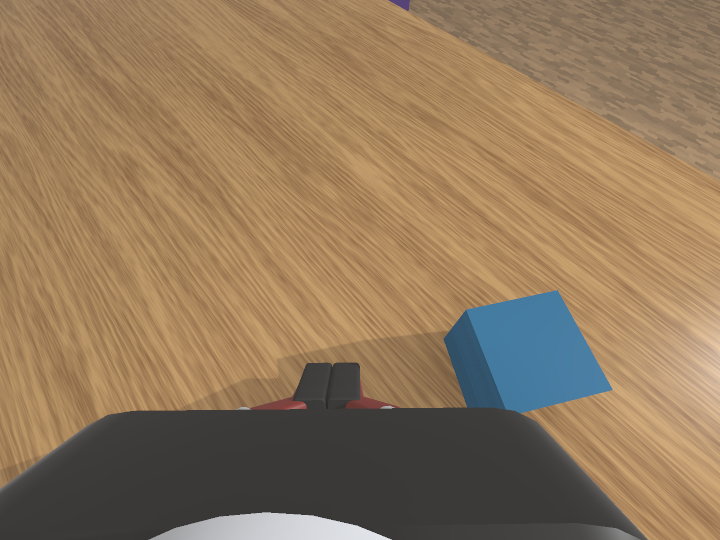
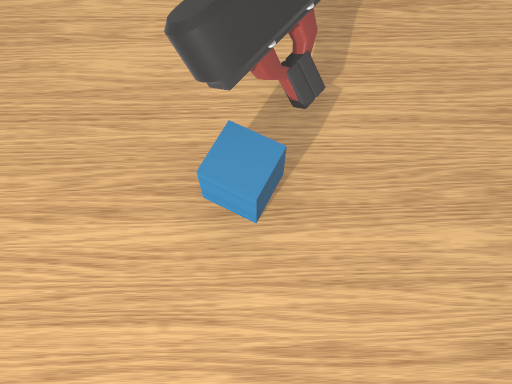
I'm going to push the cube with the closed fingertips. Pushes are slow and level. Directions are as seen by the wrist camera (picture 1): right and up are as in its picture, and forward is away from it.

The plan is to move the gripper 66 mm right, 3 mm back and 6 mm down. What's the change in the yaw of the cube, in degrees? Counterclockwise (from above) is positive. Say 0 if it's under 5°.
44
